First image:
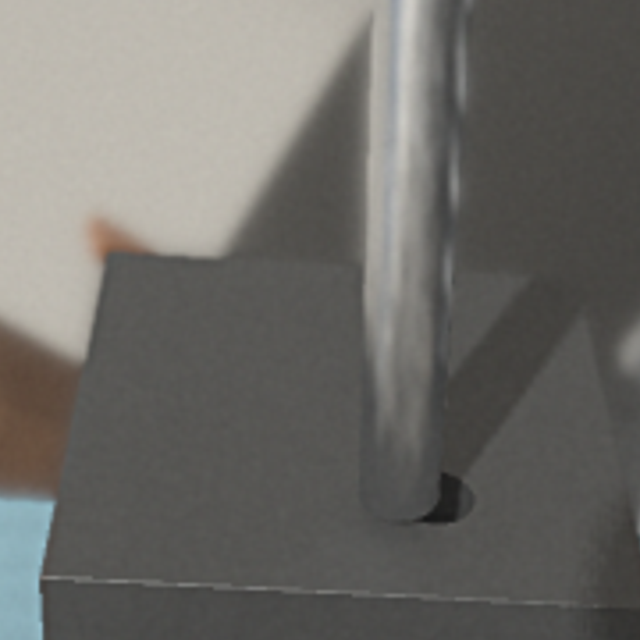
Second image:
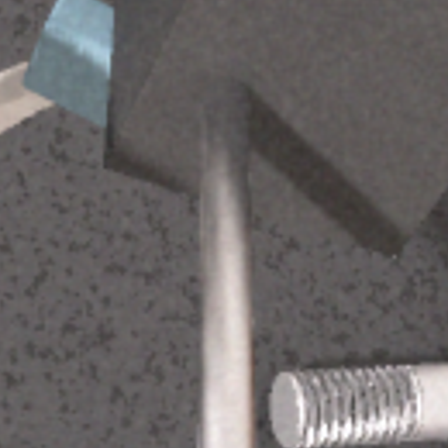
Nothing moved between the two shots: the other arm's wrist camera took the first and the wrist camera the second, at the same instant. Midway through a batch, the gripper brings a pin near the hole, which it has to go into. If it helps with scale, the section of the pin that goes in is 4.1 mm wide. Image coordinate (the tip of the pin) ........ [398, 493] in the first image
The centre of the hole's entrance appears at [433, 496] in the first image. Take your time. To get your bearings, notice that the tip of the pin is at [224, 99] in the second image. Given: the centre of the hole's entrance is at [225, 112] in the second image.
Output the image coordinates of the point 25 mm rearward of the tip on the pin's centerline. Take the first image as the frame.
[421, 24]

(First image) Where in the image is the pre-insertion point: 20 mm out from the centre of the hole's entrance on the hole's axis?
[487, 142]

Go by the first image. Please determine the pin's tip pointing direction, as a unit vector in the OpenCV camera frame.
[0.00, 0.75, 0.66]

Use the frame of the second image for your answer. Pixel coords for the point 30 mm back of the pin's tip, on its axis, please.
[226, 355]

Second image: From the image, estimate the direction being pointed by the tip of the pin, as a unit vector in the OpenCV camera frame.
[0.00, -0.75, 0.67]

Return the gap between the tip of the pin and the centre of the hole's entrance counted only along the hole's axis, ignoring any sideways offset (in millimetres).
1 mm

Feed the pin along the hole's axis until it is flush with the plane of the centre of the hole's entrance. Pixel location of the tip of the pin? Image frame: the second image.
[224, 93]

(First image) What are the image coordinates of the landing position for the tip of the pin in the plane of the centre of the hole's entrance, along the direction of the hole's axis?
[396, 505]

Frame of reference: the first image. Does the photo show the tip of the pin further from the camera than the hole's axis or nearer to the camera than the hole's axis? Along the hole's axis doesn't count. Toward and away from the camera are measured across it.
nearer

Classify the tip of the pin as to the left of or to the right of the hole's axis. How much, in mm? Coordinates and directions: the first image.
left, 2 mm

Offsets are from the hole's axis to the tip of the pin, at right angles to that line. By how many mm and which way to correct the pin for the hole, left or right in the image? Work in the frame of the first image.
2 mm right

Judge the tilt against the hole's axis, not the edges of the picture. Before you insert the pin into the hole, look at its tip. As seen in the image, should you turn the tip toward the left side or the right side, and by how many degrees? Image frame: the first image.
The left side, 3.5 degrees

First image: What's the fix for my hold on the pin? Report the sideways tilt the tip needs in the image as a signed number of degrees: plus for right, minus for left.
-3.5°

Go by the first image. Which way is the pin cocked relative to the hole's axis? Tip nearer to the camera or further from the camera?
further

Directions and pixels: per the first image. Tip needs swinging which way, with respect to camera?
Toward the camera.

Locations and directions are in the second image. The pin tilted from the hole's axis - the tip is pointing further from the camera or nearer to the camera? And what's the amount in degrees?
further, 4.0 deg
